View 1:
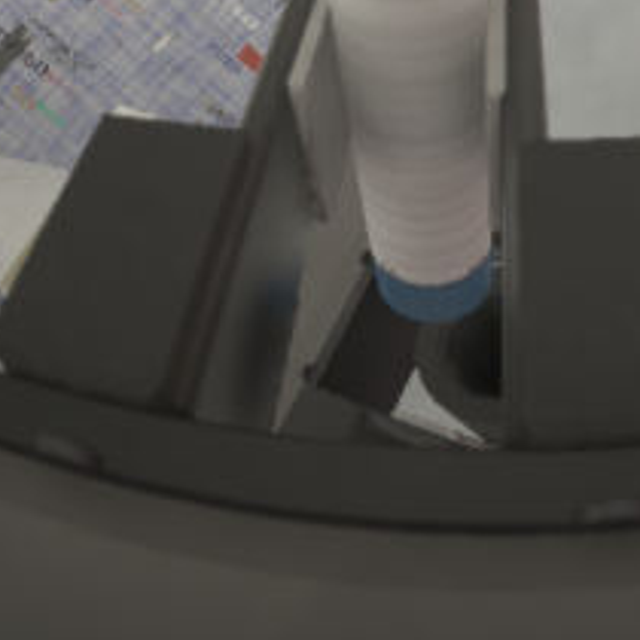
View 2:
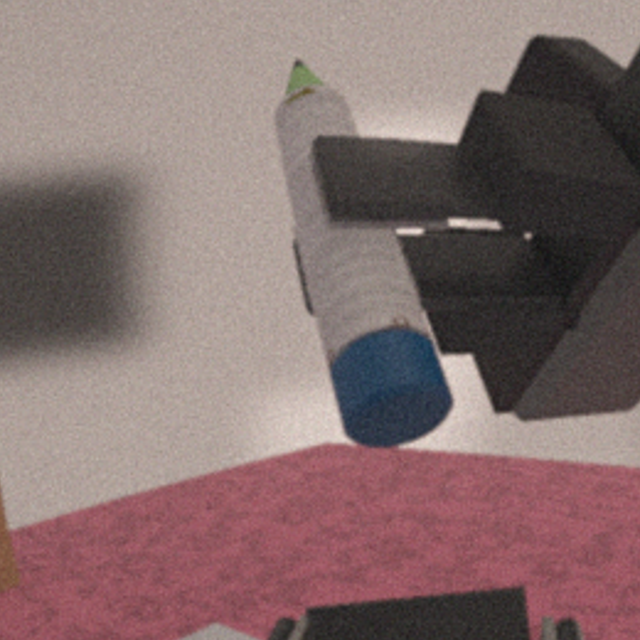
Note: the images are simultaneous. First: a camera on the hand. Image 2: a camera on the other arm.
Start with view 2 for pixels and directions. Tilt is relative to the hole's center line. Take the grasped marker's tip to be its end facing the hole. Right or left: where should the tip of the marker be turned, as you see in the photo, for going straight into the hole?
left
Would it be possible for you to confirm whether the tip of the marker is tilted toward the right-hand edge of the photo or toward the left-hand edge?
It is tilted toward the right-hand edge.
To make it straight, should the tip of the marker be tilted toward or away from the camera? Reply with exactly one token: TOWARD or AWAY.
AWAY
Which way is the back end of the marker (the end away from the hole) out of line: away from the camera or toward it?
Away from the camera
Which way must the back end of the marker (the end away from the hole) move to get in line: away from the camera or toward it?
Toward it
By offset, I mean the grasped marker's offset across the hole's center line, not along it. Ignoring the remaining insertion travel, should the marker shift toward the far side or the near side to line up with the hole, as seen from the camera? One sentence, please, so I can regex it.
It should shift toward the far side.
